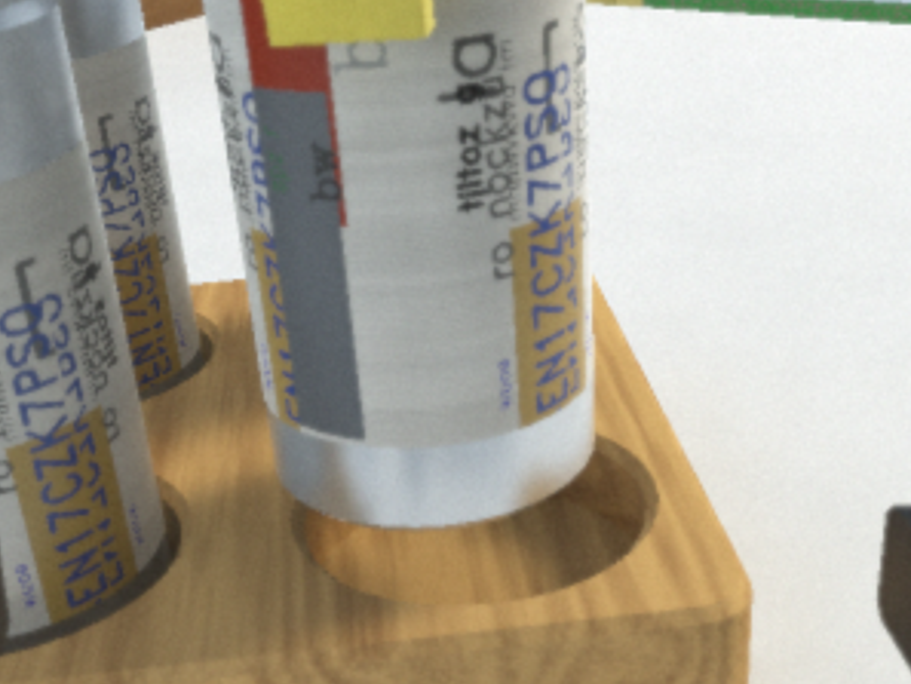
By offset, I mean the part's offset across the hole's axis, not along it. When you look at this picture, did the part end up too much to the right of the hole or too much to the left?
left

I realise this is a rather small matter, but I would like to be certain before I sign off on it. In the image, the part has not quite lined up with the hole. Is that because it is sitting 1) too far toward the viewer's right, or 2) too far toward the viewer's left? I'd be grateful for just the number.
2
